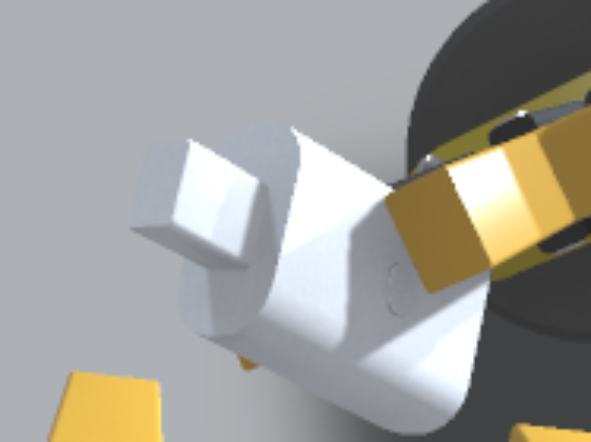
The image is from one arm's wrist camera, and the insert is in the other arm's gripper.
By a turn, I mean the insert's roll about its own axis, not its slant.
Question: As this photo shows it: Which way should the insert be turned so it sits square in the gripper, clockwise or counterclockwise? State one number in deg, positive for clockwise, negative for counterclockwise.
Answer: -23
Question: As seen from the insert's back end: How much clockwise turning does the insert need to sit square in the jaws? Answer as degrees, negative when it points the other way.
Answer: 23
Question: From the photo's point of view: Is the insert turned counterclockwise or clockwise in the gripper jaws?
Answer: Clockwise
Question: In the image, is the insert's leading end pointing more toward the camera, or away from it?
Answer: Toward
